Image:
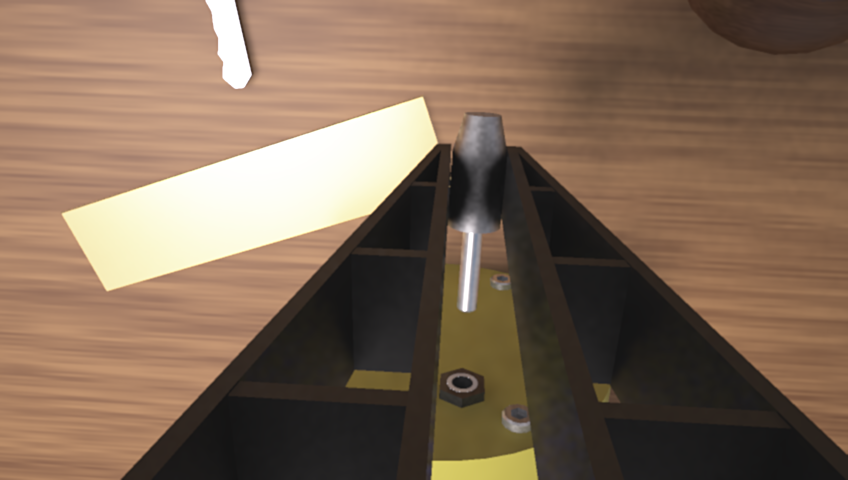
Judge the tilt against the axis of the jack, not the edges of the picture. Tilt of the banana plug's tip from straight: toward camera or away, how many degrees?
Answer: Toward, 5°
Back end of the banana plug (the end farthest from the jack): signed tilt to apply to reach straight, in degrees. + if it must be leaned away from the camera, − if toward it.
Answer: -5°
